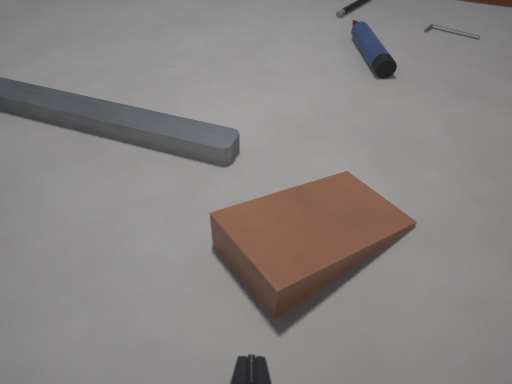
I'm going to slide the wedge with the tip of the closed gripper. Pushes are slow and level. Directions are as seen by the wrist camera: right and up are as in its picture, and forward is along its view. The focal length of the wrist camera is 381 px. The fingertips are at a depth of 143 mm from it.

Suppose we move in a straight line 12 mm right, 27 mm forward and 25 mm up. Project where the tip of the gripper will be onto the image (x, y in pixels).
[278, 285]

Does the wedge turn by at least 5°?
No

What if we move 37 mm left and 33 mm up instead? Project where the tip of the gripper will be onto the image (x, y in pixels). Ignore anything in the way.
[152, 279]

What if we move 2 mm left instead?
[244, 367]
